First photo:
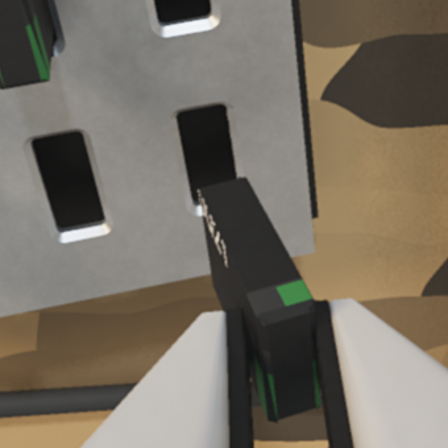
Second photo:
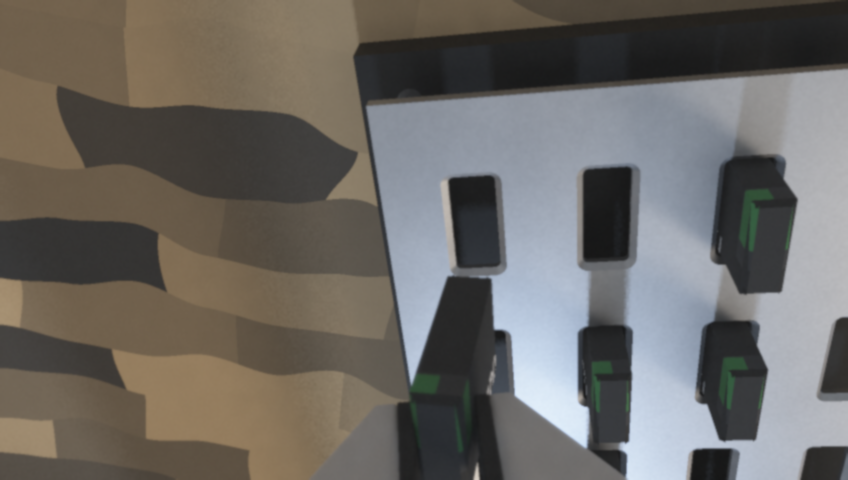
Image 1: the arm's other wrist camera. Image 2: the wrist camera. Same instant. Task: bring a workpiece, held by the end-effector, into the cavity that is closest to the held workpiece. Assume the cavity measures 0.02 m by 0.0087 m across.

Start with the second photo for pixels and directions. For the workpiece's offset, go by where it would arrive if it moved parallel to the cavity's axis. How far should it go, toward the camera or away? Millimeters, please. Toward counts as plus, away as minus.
+3 mm

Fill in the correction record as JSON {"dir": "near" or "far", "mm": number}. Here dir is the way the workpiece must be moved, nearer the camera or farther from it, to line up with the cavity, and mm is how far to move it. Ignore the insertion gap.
{"dir": "near", "mm": 3}

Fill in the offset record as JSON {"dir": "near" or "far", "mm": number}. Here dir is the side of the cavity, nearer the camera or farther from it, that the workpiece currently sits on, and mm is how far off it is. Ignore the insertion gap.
{"dir": "far", "mm": 3}

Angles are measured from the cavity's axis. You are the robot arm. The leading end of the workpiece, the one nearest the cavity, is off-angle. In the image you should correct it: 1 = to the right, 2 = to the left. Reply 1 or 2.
2

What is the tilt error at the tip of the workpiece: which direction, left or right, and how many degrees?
Right, 8°

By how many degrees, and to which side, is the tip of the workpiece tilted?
8° to the right
